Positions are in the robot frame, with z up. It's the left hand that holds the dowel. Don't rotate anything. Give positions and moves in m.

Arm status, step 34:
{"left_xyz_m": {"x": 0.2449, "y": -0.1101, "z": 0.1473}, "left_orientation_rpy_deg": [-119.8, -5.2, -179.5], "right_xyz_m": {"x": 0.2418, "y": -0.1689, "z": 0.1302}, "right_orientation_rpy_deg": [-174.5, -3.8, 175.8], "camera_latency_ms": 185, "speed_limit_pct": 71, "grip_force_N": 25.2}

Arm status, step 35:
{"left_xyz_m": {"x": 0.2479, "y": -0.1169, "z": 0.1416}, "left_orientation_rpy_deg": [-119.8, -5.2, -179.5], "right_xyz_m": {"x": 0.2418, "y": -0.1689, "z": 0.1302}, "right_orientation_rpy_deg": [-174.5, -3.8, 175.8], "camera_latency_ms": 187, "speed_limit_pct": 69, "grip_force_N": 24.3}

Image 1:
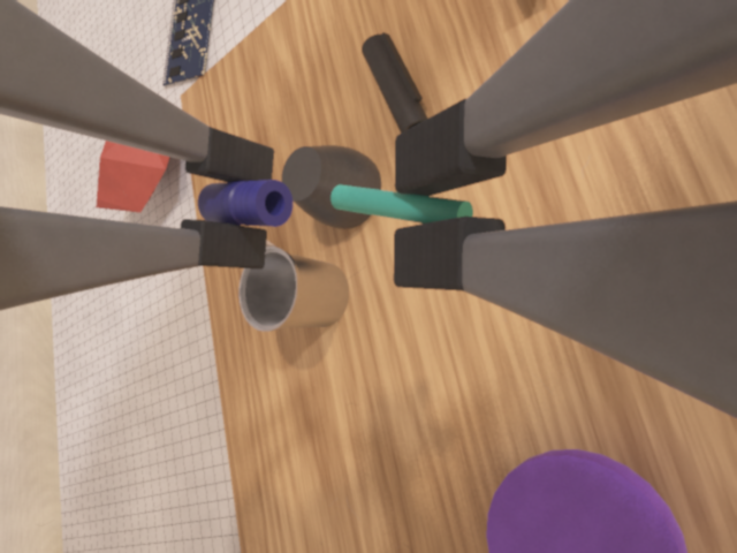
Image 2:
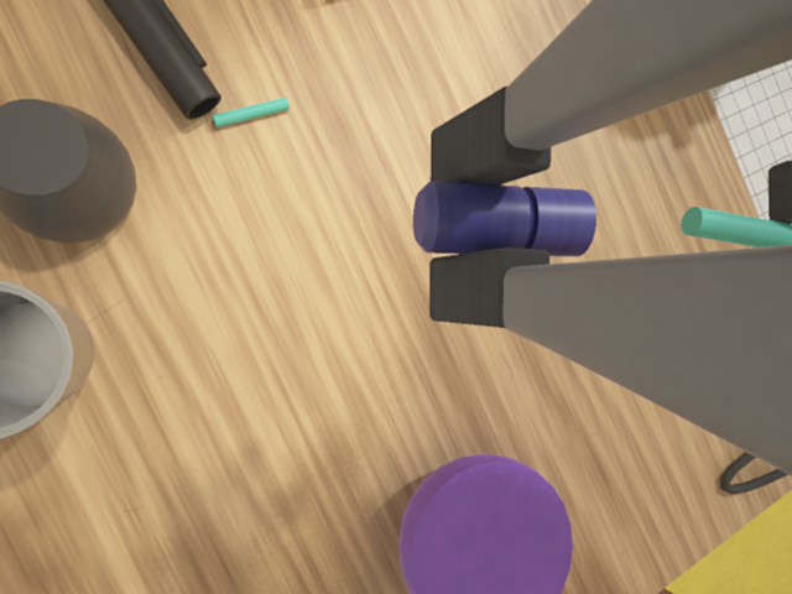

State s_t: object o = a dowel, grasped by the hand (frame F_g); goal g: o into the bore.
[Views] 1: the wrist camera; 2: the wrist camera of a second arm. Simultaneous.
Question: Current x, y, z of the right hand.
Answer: {"x": 0.2418, "y": -0.1689, "z": 0.1302}

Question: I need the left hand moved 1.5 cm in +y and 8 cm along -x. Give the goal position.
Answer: {"x": 0.1679, "y": -0.1019, "z": 0.1416}
